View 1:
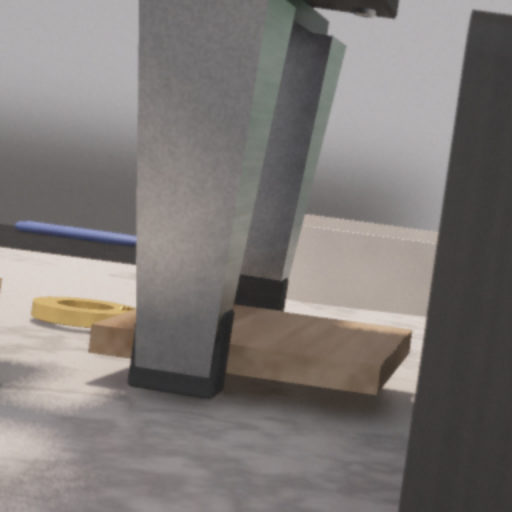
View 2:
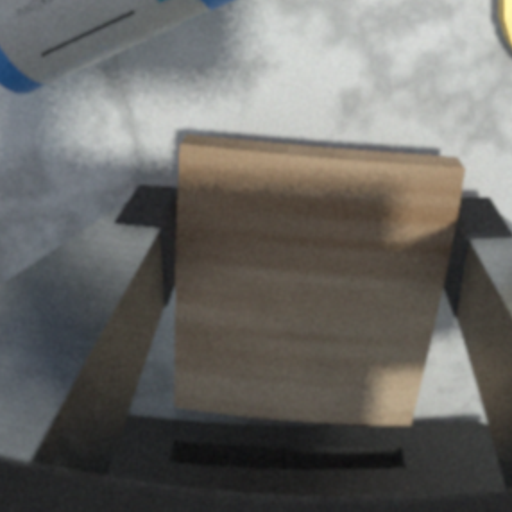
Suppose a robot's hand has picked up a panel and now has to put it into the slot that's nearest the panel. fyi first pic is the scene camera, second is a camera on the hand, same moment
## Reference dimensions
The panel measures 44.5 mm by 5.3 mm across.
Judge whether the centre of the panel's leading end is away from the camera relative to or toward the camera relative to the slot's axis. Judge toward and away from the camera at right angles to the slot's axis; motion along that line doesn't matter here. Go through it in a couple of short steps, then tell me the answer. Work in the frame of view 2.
View 2: leading end at x=293, y=412, slot at x=288, y=458
View 1: leading end at x=397, y=359, slot at x=451, y=352
Let g be the gap along the axis, d the offset away from view 2's camera, and s the offset to the right in view 2
s ≈ 0.3 mm
In view 2 it looks 9.3 mm out along the axis: 0.68 g + 0.74 d = 9.3
In view 1 it looks 10.5 mm out along the axis: 1.0 g - 0.03 s = 10.5
Solving: g = 10.5 mm, d = 2.9 mm
Final answer: away
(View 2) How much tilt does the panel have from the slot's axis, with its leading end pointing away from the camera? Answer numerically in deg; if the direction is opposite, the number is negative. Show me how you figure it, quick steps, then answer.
If it were straight, the panel would be seen about 47° from end-on
It's seen about 48° from end-on
Its back end leans 48 - 47 = 1° away from the camera, so its leading end points toward the camera
Final answer: -1
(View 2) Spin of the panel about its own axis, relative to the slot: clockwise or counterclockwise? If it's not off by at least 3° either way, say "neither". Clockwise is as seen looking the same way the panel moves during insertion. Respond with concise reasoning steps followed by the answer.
Across its leading end, its midline runs from x=176, y=399 to x=408, y=417
Matched to the slot, that would run from x=176, y=401 to x=408, y=414
So it's rolled about 2° clockwise
Final answer: neither
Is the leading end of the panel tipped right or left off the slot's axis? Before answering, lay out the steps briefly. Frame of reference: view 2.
Leading end at x=293, y=412
50 mm back along its center line: x=321, y=175
If it were straight, that would be at x=308, y=176
The difference has a component of 13.2 px right
At about 6.37 px/mm, that's 13.2 / 6.37 = 2.1 mm
Its back end leans asin(2.1 / 50) = 2° that way, so its leading end points left
Final answer: left
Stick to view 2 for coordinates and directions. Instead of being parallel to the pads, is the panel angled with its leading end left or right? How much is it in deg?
3° left
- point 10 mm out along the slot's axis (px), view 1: x=401, y=344
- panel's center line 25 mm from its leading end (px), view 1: x=273, y=341
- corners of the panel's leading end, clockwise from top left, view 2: x=179, y=390, x=407, y=408, x=410, y=426, x=174, y=407
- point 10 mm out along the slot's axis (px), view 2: x=290, y=424
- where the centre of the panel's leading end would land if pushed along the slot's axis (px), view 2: x=290, y=448
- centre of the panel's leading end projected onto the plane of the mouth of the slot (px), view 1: x=449, y=367
